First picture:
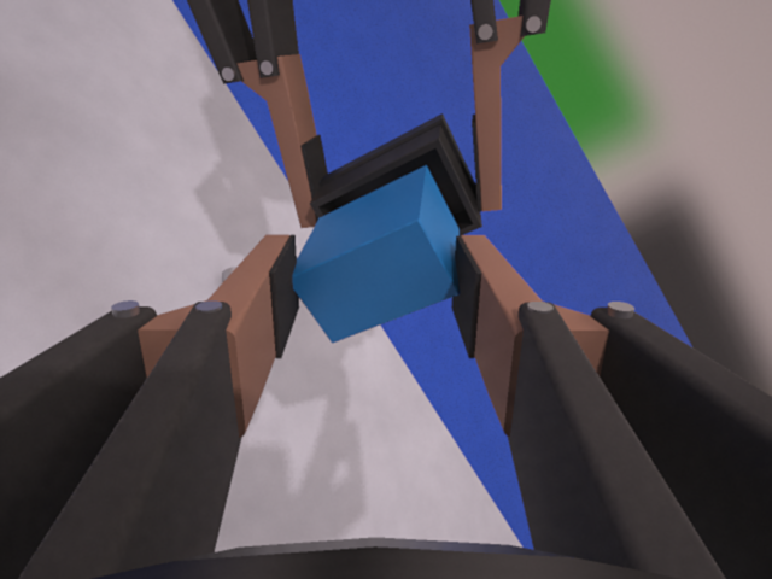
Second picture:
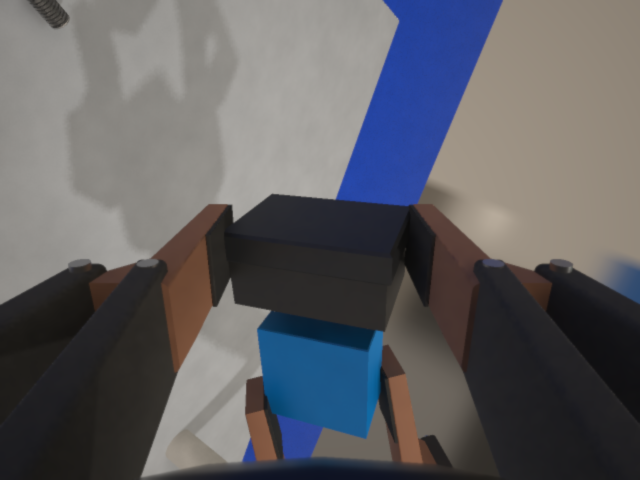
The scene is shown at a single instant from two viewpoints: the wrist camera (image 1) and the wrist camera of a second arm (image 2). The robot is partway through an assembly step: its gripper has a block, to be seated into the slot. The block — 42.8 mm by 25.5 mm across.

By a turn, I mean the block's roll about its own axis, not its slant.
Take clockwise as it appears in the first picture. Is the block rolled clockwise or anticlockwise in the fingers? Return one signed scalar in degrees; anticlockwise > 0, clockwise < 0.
29.6
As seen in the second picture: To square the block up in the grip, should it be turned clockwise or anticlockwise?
Anticlockwise
